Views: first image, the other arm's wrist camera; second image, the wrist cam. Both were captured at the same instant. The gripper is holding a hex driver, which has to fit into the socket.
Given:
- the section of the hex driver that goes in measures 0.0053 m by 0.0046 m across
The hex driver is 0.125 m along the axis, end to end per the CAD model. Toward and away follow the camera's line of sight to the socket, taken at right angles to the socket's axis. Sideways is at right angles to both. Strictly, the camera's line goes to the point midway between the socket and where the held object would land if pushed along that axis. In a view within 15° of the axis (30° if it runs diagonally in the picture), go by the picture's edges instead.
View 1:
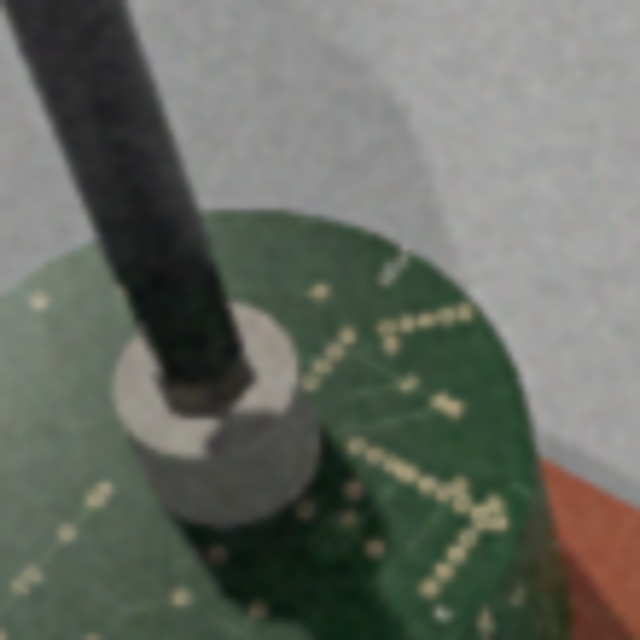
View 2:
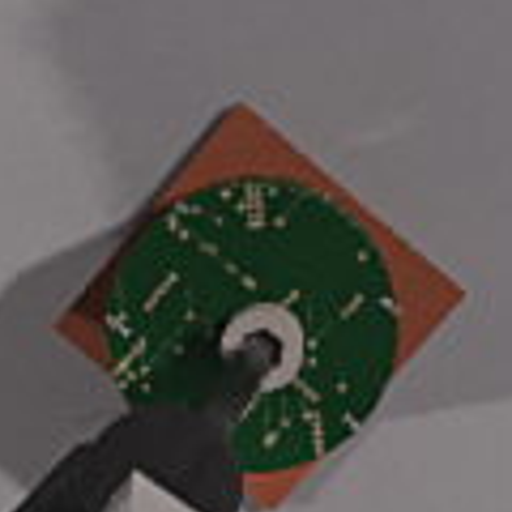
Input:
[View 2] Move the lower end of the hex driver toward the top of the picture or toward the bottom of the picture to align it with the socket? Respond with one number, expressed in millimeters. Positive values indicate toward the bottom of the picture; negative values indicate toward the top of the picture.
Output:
0
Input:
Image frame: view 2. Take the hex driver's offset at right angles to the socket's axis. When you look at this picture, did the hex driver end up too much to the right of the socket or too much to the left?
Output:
left
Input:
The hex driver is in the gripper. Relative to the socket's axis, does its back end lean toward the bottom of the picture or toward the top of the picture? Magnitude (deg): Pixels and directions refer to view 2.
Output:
1° down
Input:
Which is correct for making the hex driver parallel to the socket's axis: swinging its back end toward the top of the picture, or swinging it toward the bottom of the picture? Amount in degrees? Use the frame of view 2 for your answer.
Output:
1° up
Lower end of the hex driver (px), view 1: (197, 352)
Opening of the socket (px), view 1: (205, 377)
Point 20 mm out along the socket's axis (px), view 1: (118, 152)
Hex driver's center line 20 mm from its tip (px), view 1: (119, 147)
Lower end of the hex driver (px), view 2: (253, 357)
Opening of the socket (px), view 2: (261, 350)
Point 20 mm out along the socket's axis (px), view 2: (256, 375)
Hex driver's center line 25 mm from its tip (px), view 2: (226, 395)
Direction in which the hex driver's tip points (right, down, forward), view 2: [0.20, -0.21, 0.96]
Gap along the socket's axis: 4 mm
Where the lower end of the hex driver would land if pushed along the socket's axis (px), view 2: (254, 353)
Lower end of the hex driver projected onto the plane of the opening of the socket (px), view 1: (211, 390)
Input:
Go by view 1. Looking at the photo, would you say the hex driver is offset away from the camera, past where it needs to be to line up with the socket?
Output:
No
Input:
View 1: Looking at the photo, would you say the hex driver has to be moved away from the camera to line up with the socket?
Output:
Yes
